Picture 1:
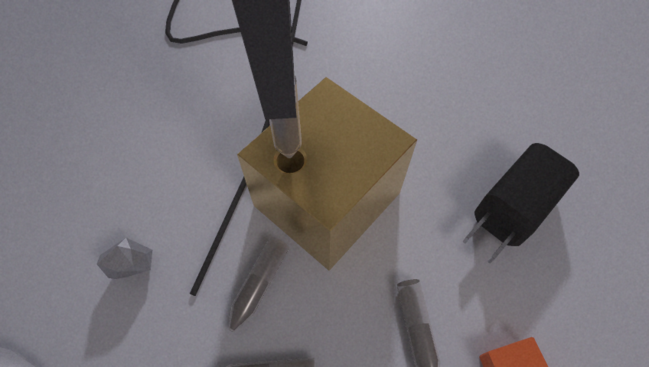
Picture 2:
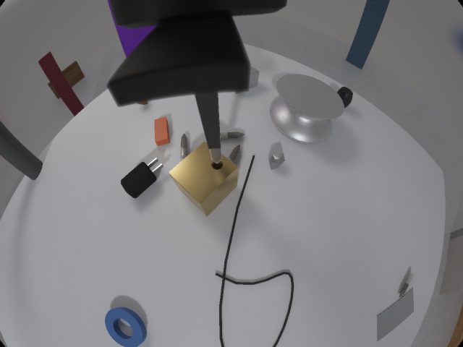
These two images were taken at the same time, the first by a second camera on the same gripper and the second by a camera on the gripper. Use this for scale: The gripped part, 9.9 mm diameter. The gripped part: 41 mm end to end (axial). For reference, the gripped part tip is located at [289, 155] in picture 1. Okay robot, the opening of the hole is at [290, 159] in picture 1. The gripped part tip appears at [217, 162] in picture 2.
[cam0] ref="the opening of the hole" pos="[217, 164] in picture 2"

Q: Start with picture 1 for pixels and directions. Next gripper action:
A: It's lined up and straight, so push it straight in.
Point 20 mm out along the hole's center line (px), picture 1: [286, 129]
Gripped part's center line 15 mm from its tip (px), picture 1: [286, 132]
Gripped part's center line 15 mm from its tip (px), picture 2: [216, 153]
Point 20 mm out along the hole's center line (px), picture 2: [215, 152]
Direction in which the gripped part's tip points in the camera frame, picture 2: [0.00, 0.47, 0.88]
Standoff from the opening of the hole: 3.0 mm
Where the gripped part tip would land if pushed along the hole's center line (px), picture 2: [217, 164]
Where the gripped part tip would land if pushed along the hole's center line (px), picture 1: [290, 159]

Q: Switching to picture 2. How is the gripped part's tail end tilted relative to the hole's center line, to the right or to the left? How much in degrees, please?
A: 0°
